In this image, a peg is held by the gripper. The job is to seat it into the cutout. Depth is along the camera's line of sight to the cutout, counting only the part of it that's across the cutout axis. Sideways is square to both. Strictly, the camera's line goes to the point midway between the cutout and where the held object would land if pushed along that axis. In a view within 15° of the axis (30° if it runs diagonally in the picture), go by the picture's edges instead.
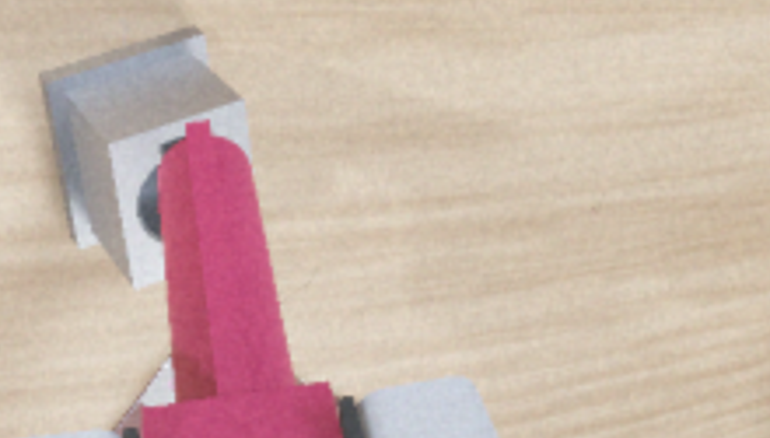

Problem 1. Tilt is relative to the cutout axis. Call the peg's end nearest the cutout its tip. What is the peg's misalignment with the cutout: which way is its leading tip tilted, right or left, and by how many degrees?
Right, 17.0 degrees
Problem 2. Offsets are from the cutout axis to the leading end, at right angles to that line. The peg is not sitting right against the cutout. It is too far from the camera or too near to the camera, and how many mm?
Too near to the camera, by 5 mm.
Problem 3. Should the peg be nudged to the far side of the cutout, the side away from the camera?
Yes
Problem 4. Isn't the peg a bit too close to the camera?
Yes
